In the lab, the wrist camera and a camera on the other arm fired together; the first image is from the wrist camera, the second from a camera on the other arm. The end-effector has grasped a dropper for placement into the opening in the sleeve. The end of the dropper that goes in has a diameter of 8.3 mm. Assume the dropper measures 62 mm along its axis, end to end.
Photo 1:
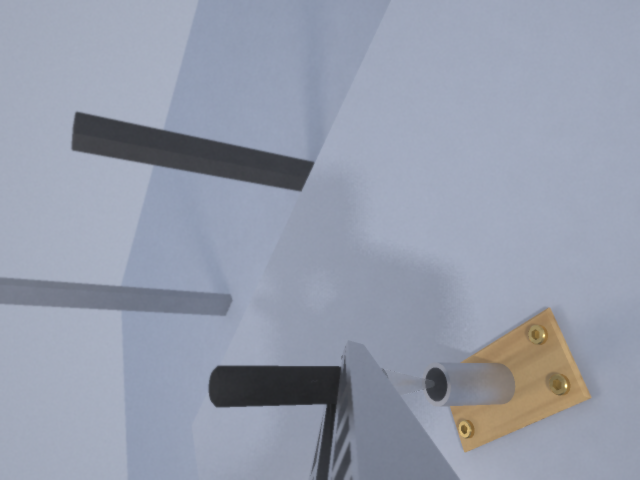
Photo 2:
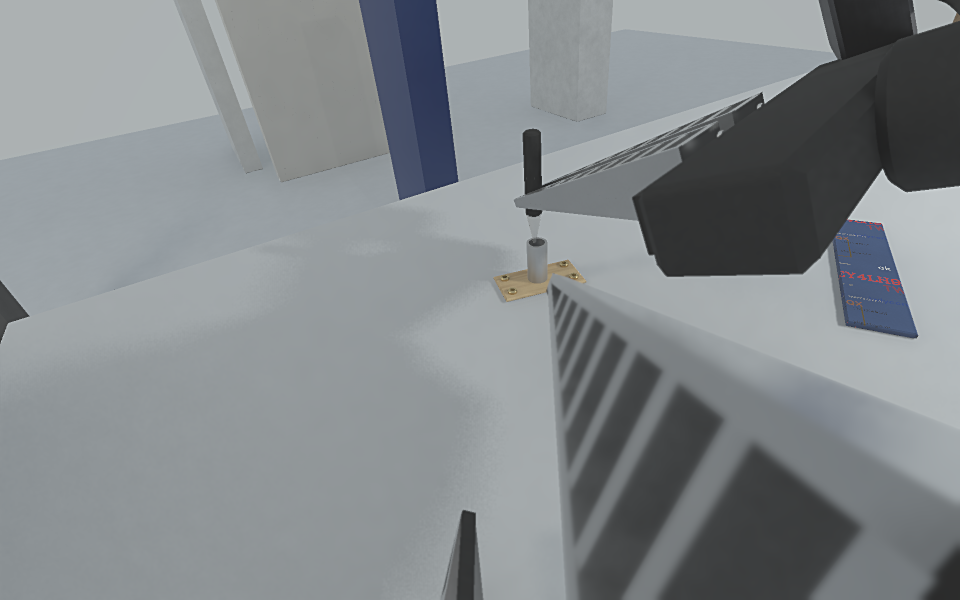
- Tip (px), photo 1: (432, 383)
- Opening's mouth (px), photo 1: (435, 384)
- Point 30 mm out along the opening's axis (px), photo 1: (340, 385)
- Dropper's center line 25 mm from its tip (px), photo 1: (355, 384)
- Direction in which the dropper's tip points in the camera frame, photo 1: [0.87, 0.12, 0.47]
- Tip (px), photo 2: (534, 242)
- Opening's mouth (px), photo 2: (536, 242)
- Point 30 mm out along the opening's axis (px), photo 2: (535, 192)
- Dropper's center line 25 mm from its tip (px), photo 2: (533, 200)
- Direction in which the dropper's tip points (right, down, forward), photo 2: [0.08, 0.81, 0.59]
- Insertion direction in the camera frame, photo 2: [0.08, 0.81, 0.59]
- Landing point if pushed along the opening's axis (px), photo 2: (534, 242)
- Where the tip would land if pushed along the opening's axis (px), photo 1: (433, 383)

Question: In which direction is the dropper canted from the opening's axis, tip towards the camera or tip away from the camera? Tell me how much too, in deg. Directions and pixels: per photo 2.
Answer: 0°

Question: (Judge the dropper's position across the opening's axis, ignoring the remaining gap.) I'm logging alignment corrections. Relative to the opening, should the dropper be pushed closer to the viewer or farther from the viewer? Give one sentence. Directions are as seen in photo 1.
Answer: It should be pushed closer to the viewer.

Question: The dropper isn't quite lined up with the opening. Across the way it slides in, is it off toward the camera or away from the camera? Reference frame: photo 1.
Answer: away
